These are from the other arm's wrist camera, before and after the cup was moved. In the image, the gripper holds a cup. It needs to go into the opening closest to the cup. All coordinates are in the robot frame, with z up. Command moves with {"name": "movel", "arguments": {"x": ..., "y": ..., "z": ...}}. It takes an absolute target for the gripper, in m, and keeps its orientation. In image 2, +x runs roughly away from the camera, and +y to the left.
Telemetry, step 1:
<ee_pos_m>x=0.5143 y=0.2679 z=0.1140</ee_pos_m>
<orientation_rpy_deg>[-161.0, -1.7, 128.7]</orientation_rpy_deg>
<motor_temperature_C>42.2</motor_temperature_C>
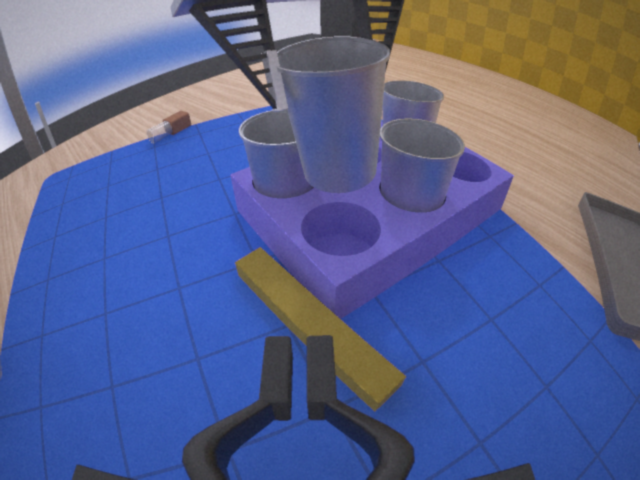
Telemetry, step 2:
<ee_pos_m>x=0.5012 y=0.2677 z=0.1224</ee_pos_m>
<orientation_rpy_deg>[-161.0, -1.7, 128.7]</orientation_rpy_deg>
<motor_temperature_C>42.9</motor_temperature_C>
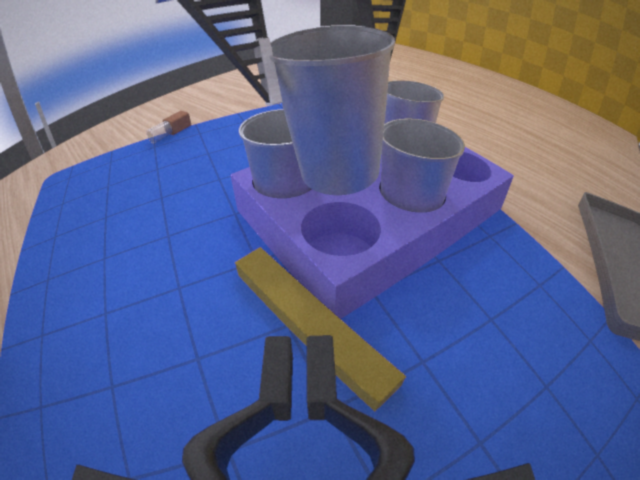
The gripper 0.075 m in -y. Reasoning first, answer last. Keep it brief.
Now at x=0.5012 y=0.2677 z=0.1224
Move by x=0.0000 y=-0.0750 z=0.0000
x: 0.5012 + 0.0000 = 0.5012
y: 0.2677 - 0.0750 = 0.1927
z: 0.1224 + 0.0000 = 0.1224
Answer: {"name": "movel", "arguments": {"x": 0.5012, "y": 0.1927, "z": 0.1224}}

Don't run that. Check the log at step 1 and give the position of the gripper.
x=0.5143 y=0.2679 z=0.1140

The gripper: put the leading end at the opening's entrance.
{"name": "movel", "arguments": {"x": 0.4992, "y": 0.2660, "z": 0.0828}}
